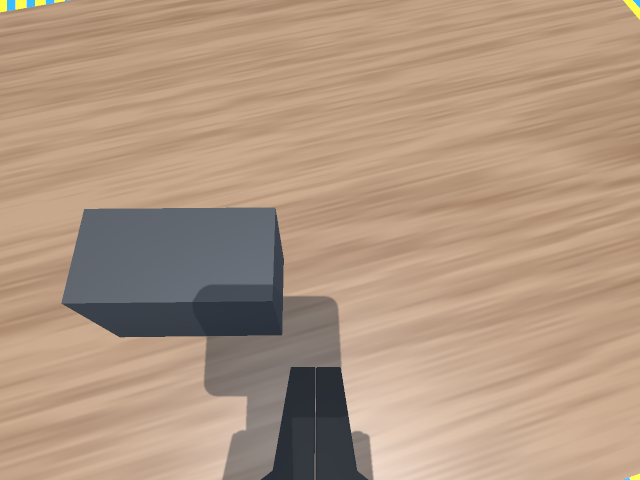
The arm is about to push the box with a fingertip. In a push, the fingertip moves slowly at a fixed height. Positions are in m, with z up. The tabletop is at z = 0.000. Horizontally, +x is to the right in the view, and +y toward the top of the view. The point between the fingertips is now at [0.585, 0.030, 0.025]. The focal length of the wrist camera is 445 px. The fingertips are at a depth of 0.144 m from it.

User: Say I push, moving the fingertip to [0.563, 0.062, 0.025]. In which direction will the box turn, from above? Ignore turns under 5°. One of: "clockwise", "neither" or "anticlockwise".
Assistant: anticlockwise
